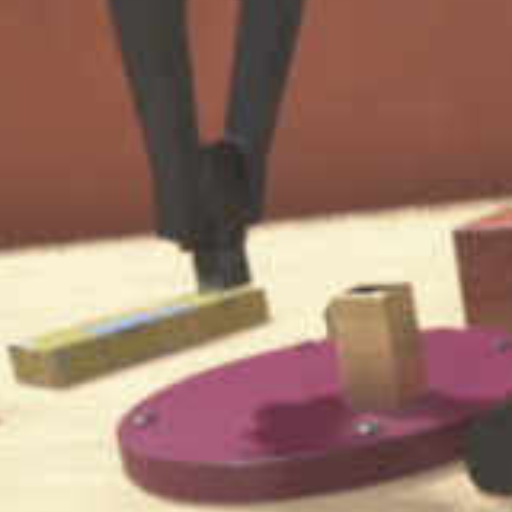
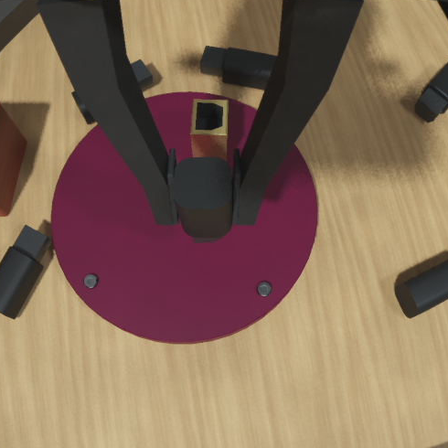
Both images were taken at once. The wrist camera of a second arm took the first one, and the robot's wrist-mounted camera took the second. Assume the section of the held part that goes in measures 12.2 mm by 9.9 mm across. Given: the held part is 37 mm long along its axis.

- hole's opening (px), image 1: (369, 289)
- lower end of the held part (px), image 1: (223, 289)
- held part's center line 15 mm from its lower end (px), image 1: (211, 232)
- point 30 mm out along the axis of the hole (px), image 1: (349, 165)
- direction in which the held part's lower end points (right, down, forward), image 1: [0.15, 0.97, 0.20]
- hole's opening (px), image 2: (209, 116)
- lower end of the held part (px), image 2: (208, 225)
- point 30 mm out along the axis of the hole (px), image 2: (207, 67)
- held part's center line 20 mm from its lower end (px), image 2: (205, 205)
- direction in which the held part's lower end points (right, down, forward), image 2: [0.03, 0.34, 0.94]
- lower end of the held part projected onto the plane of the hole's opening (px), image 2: (208, 227)
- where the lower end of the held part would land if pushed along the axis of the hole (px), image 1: (224, 295)
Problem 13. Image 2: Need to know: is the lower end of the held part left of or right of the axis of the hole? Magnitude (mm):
3 mm left
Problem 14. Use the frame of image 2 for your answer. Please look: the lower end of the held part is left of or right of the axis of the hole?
left
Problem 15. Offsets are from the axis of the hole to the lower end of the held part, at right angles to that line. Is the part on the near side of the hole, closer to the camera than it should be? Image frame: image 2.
Yes
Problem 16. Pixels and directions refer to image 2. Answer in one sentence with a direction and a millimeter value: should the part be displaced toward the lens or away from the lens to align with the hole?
It should be displaced 45 mm away from the lens.
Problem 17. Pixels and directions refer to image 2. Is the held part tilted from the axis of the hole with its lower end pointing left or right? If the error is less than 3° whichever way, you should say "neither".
neither
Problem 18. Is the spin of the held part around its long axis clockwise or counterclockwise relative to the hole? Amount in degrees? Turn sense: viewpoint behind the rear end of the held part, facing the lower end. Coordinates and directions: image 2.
2.2° counterclockwise
